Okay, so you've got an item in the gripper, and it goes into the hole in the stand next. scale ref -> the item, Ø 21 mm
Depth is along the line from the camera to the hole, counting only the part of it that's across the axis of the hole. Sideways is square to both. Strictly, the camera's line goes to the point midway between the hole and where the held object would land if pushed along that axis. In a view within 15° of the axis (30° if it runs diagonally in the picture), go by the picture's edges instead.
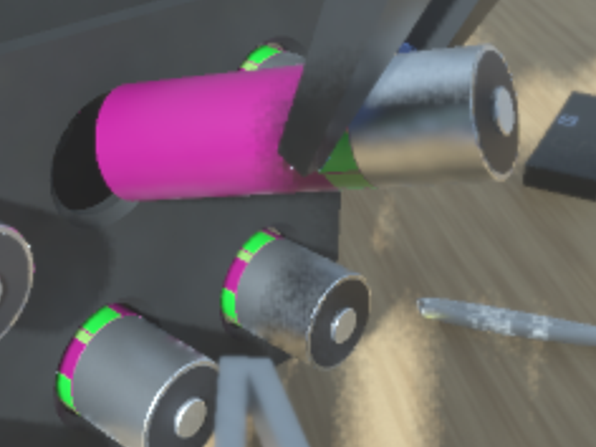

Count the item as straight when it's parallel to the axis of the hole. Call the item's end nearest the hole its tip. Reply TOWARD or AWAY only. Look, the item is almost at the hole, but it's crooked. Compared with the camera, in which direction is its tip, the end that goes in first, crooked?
TOWARD
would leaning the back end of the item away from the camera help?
no
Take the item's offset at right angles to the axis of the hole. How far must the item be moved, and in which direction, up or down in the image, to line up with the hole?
4.4 mm down
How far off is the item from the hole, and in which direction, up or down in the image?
4.4 mm up
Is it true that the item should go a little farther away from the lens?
Yes
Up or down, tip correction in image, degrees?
Up 24°
